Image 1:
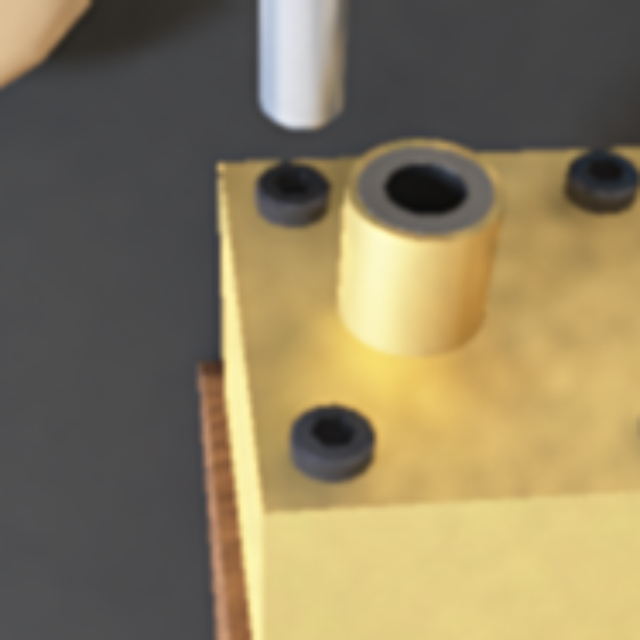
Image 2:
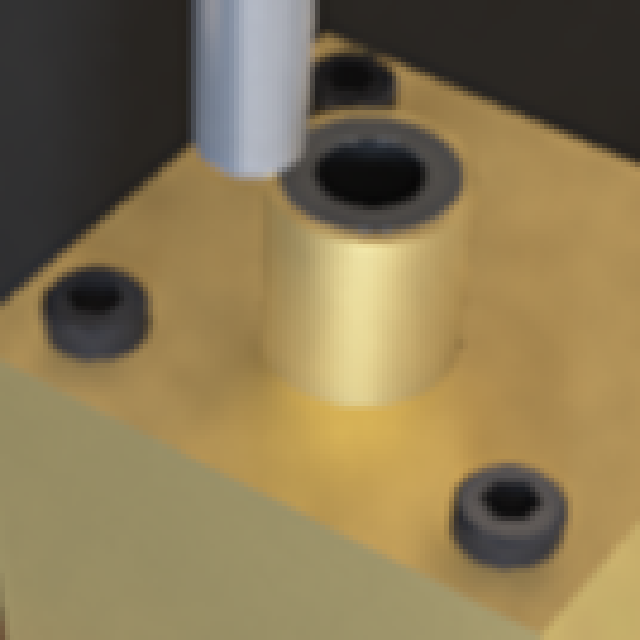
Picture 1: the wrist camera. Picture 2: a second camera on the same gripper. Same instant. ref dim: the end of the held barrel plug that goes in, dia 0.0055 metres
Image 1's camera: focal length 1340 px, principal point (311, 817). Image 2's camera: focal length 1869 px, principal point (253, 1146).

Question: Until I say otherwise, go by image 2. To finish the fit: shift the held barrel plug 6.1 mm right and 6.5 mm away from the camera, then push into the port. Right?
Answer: Yes. It's already straight, so go ahead.

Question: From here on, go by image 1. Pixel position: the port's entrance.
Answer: (426, 189)

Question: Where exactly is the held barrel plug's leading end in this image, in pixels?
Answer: (301, 111)

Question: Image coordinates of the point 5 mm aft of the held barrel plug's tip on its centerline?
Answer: (303, 39)

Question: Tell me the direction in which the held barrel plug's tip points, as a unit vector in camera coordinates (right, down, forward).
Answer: [-0.03, 0.46, 0.89]

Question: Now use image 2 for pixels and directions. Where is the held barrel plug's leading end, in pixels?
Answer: (249, 154)

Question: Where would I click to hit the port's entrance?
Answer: (370, 174)

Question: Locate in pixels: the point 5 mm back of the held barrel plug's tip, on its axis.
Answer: (252, 52)

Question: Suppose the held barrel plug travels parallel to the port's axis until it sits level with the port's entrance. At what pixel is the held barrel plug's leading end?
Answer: (248, 250)

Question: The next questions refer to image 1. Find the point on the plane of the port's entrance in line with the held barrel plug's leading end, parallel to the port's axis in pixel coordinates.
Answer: (299, 180)
